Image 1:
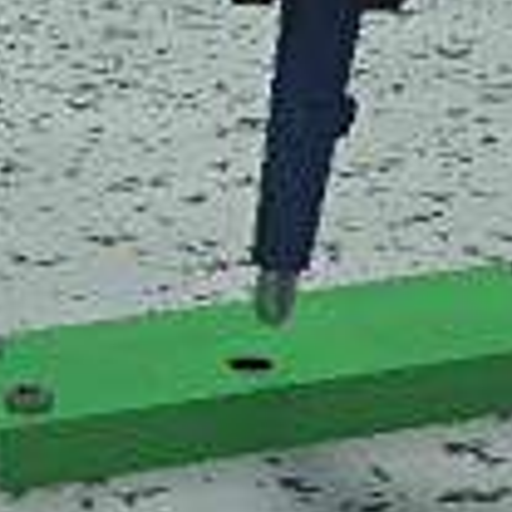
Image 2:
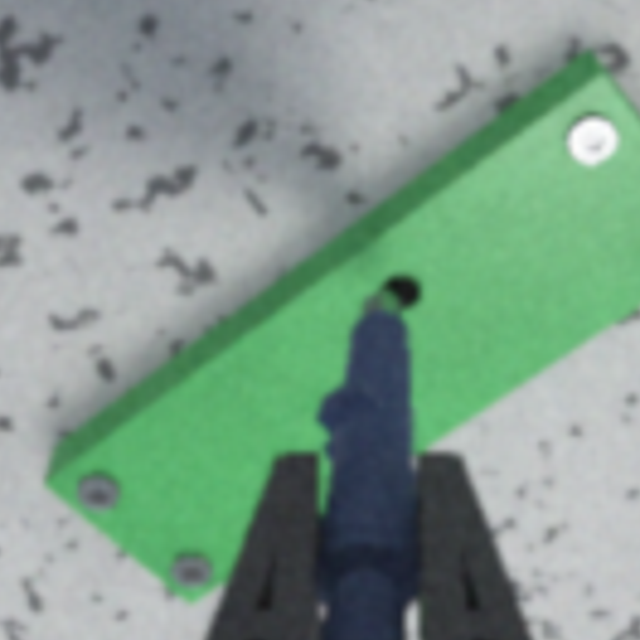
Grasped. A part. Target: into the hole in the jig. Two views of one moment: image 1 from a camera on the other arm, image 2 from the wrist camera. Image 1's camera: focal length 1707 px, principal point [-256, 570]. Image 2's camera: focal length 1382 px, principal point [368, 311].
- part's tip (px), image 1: [270, 321]
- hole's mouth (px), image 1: [250, 364]
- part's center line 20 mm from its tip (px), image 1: [296, 164]
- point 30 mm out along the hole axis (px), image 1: [268, 131]
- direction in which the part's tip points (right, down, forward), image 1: [0.00, 0.86, 0.50]
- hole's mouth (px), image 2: [400, 292]
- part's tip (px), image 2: [382, 301]
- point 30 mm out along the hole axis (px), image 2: [415, 432]
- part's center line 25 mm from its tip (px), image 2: [375, 423]
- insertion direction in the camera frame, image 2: [-0.03, -0.52, 0.85]
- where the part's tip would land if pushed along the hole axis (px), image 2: [379, 272]
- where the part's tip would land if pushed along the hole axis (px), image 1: [266, 374]
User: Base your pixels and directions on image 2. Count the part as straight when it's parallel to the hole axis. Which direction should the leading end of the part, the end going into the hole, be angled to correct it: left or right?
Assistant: left
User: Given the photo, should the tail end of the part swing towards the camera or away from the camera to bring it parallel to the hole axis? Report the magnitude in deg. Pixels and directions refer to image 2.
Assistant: 0 degrees
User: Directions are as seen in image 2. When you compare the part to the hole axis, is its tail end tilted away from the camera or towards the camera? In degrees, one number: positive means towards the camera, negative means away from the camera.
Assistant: 0
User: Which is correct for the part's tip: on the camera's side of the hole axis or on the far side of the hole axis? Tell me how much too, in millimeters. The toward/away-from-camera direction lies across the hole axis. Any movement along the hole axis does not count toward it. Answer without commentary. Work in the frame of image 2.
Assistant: 3.1 mm to the camera's side
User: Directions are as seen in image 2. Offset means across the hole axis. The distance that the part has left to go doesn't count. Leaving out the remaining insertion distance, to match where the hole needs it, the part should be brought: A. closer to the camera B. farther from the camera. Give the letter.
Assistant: B
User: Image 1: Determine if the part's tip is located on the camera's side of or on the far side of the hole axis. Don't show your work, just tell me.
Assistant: camera's side
